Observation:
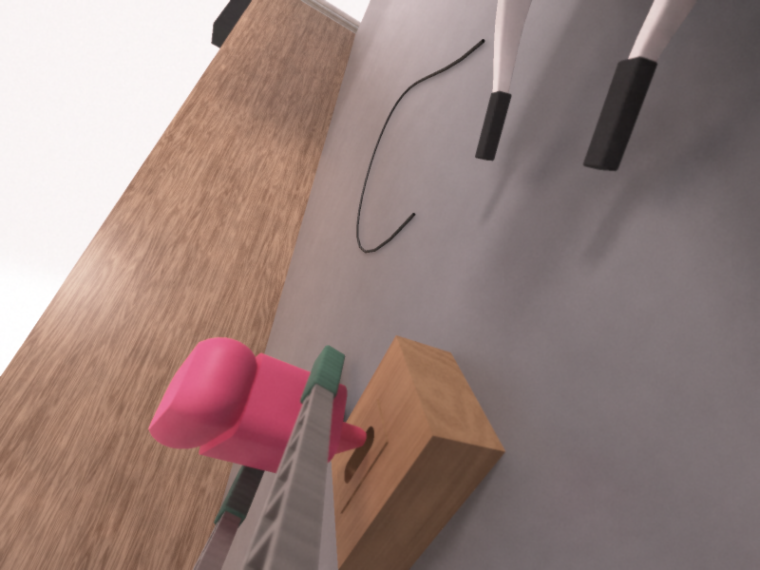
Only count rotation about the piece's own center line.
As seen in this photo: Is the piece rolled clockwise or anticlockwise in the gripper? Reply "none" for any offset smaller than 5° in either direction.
Clockwise
